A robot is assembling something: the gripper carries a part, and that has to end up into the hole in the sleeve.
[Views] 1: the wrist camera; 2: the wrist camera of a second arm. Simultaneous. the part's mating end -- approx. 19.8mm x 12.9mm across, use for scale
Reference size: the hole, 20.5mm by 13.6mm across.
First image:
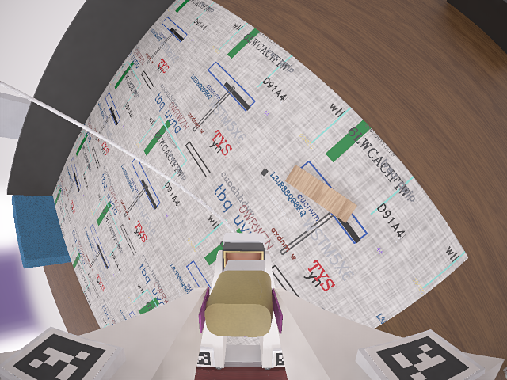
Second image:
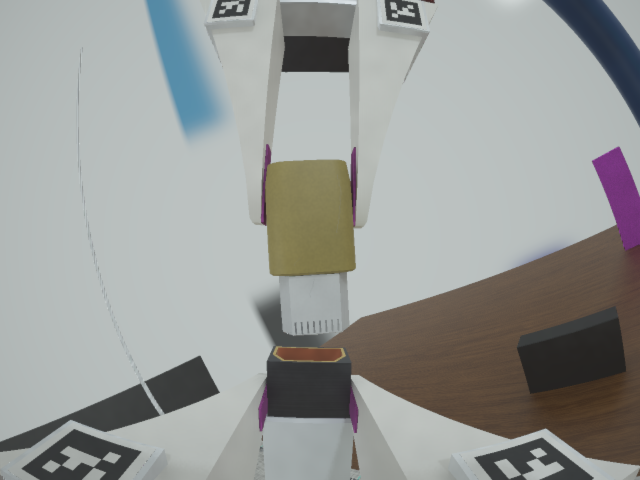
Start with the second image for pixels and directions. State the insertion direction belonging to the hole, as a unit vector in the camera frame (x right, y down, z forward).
[-0.02, 1.00, -0.08]
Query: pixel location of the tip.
(316, 328)
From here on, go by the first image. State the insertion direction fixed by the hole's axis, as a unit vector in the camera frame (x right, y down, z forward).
[-0.04, 0.00, 1.00]
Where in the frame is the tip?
(247, 271)
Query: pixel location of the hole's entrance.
(243, 264)
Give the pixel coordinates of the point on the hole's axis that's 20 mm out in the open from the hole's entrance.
(243, 276)
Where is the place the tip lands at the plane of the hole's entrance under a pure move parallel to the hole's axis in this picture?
(246, 266)
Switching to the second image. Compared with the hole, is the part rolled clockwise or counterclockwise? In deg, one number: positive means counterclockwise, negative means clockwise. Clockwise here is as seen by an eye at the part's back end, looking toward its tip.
2.8
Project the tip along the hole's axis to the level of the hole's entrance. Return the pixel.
(315, 355)
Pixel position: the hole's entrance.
(309, 354)
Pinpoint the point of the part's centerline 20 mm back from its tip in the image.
(312, 262)
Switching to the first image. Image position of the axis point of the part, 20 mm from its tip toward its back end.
(244, 287)
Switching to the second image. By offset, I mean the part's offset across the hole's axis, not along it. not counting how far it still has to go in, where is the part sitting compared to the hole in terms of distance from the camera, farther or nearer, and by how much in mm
nearer, 2 mm
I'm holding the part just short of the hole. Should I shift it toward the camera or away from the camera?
I should shift it away from the camera.
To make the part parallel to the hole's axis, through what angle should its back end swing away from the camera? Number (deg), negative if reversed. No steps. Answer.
3.0
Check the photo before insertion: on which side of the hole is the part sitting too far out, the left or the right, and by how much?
The right, 2 mm
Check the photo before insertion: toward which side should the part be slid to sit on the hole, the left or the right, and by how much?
The left, 2 mm
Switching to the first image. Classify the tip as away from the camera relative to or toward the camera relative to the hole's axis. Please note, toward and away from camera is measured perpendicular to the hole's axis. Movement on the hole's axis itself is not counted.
away
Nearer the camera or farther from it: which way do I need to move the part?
Nearer the camera.
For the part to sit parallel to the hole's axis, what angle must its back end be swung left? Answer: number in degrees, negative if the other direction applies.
-4.8
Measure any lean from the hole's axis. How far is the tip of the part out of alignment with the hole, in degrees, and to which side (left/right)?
4.8 degrees, right
